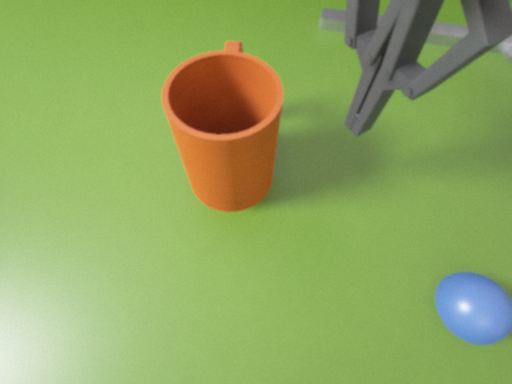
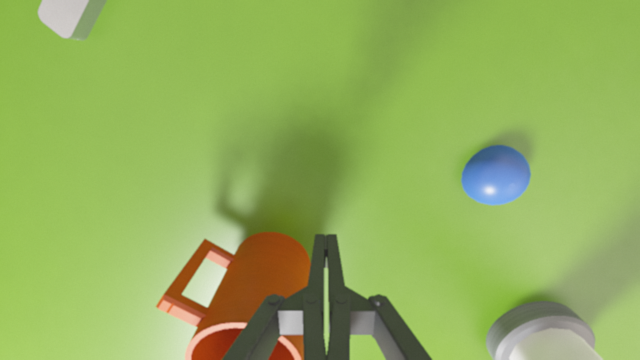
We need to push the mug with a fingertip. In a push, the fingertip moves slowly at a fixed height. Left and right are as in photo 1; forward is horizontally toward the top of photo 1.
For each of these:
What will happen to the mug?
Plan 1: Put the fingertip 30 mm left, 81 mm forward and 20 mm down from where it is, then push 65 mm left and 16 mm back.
It slides, and turns counterclockwise by about 25° (seen from above).
